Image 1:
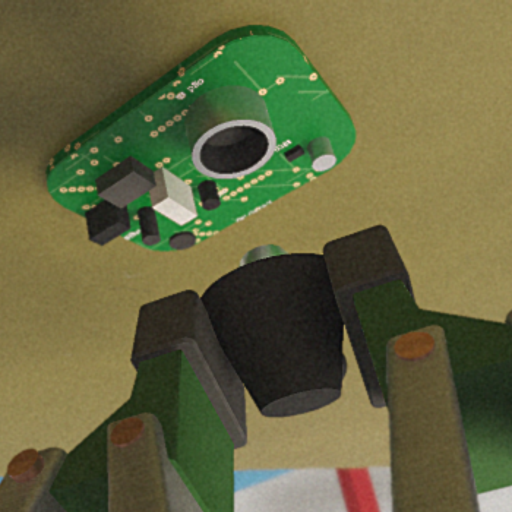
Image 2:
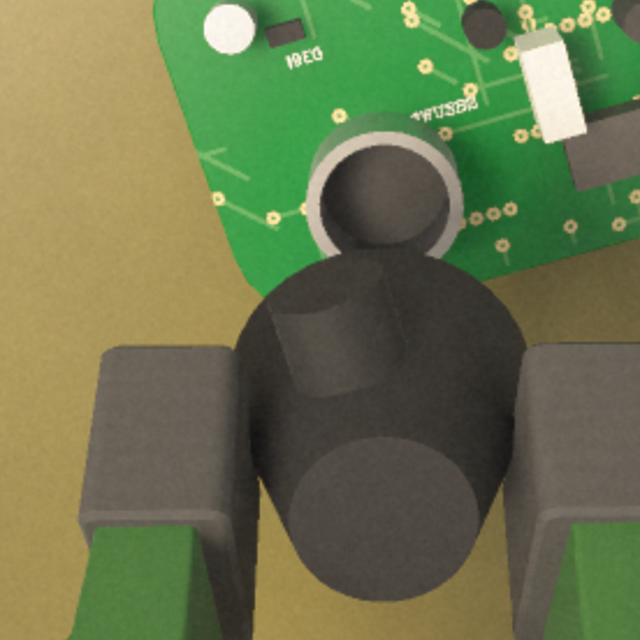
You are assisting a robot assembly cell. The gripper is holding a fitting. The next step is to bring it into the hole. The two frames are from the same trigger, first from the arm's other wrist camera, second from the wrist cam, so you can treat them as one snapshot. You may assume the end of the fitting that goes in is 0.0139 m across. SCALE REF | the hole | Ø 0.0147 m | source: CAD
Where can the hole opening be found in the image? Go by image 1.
[234, 151]
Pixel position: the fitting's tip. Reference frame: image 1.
[262, 256]
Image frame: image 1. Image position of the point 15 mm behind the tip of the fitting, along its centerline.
[281, 329]
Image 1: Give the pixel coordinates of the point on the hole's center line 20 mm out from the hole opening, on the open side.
[255, 232]
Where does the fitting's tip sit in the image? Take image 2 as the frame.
[380, 352]
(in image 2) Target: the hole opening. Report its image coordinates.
[384, 207]
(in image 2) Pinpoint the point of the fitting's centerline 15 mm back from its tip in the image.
[381, 430]
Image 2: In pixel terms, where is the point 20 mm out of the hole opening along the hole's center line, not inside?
[387, 272]
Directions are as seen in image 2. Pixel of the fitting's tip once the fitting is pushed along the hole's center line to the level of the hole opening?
[377, 247]
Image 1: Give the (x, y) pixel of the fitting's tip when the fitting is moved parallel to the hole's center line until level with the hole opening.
[230, 135]
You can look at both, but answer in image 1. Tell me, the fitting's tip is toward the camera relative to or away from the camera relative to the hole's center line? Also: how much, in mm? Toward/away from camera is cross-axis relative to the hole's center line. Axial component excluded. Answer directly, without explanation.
5 mm toward
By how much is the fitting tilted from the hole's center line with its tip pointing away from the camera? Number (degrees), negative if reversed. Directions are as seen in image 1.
0
